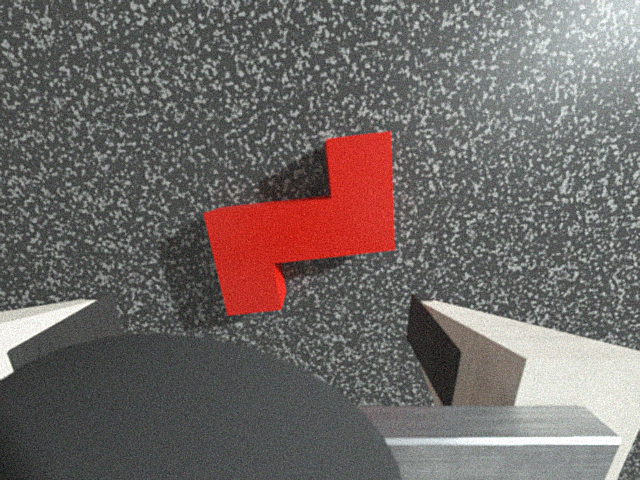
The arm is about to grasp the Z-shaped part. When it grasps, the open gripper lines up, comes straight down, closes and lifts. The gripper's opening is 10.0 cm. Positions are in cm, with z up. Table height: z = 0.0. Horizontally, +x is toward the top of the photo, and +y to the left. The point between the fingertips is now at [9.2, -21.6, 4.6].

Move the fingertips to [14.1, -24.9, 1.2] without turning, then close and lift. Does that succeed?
Yes.

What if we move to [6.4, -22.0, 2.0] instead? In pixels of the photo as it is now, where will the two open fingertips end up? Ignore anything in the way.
[183, 337] and [391, 337]
